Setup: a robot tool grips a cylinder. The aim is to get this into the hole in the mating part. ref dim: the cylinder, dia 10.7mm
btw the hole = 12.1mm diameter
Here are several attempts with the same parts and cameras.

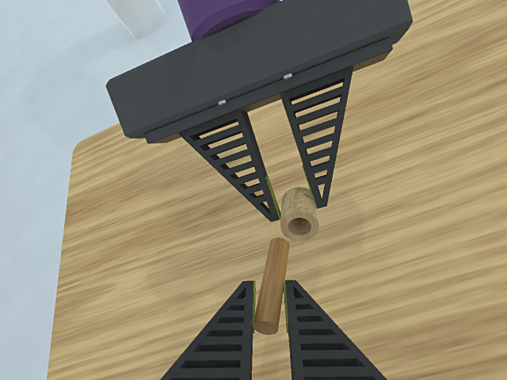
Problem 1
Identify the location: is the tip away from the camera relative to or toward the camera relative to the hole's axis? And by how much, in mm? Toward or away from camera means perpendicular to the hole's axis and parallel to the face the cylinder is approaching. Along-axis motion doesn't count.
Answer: Away, 10.6 mm
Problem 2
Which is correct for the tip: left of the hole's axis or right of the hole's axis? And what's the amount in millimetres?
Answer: Left, 10.2 mm
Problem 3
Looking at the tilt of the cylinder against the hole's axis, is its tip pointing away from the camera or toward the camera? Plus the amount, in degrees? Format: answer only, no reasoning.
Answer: Toward, 4.9°

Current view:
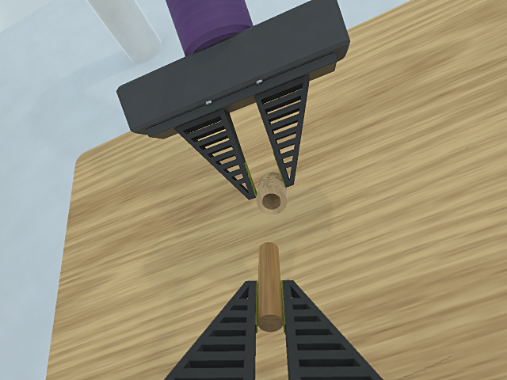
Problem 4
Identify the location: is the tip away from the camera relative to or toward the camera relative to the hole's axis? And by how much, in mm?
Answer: Away, 6.9 mm

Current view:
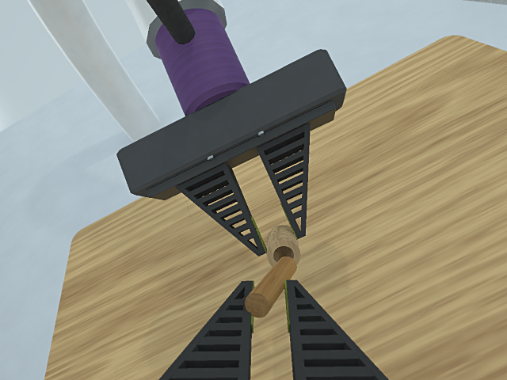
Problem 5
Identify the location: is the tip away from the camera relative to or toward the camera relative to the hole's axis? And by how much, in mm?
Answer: Toward, 0.2 mm
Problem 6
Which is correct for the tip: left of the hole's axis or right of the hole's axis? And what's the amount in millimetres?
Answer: Right, 1.5 mm
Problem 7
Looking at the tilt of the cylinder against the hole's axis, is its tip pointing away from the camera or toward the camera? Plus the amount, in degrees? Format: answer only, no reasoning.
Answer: Away, 10.2°

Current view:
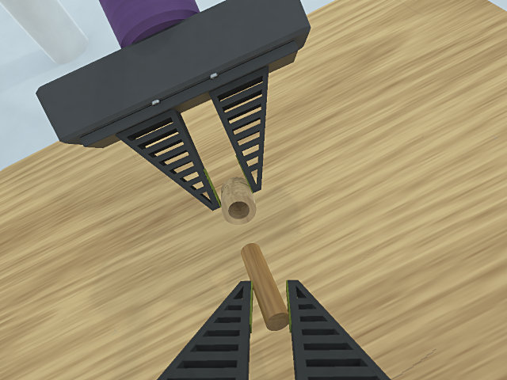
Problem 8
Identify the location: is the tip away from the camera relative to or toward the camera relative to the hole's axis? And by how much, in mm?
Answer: Away, 14.3 mm
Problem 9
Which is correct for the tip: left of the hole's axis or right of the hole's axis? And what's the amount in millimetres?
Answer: Right, 3.3 mm
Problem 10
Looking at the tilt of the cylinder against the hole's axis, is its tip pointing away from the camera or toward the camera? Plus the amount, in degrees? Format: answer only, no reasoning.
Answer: Toward, 0.9°
